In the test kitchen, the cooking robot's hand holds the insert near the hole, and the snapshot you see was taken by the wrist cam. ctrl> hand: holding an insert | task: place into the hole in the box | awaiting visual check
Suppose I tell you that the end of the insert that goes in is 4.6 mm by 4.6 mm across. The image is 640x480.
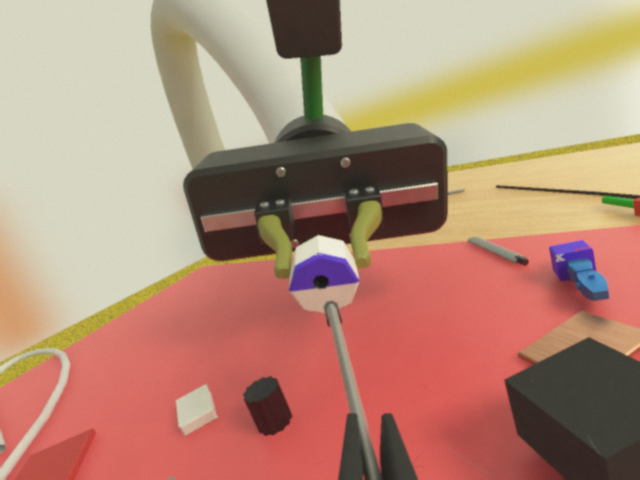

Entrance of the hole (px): (321, 282)
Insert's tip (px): (330, 306)
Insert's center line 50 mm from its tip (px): (364, 444)
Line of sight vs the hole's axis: 31 degrees
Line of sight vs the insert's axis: 34 degrees
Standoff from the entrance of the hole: 15 mm
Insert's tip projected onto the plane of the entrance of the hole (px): (328, 281)
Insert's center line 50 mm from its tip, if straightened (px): (343, 451)
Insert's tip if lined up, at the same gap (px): (322, 307)

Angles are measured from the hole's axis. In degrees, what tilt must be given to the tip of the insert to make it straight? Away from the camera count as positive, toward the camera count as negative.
-2°

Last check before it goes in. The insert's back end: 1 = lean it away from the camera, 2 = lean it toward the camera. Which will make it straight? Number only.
1

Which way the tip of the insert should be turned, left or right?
It should be turned to the right.

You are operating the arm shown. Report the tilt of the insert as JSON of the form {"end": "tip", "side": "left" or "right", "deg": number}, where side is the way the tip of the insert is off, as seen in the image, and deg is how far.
{"end": "tip", "side": "left", "deg": 5}
